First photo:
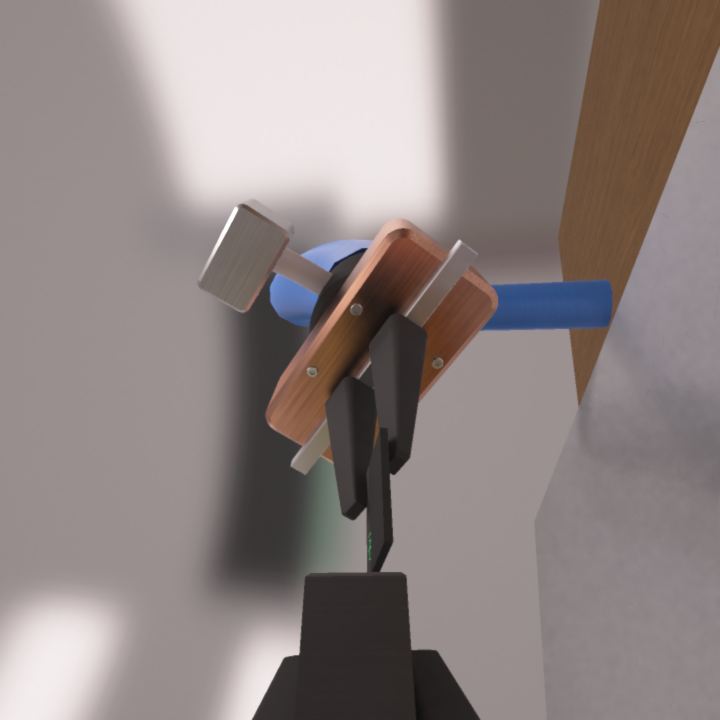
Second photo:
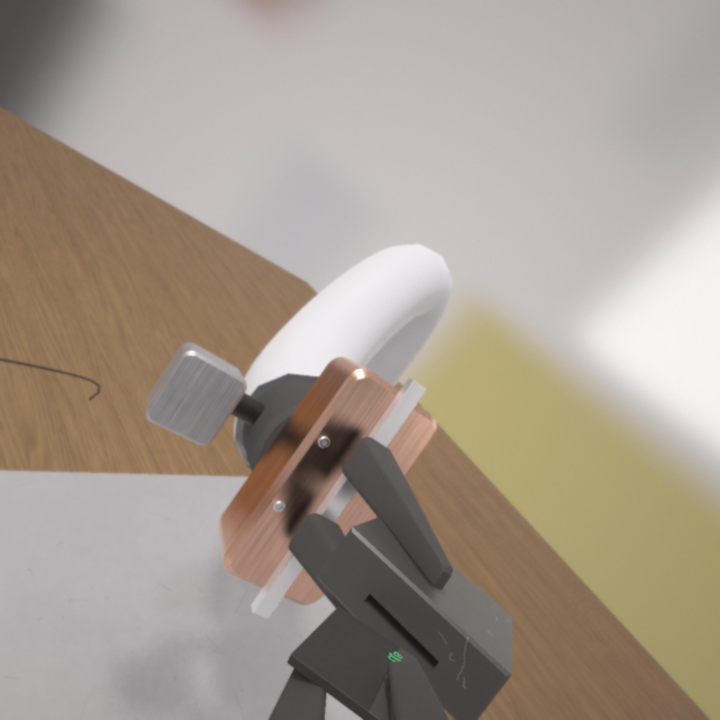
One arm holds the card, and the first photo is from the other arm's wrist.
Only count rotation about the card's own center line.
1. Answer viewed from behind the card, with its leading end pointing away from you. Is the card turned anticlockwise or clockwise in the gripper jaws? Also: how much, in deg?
Clockwise, 27.4°
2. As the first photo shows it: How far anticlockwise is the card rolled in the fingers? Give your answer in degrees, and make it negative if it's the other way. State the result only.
27.4
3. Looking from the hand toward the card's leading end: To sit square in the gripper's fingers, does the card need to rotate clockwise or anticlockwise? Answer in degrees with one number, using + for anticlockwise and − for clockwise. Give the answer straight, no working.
27.4
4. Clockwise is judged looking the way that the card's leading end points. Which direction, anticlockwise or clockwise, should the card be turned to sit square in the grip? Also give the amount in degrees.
Anticlockwise, 27.4°
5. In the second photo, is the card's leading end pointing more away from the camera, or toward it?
Away
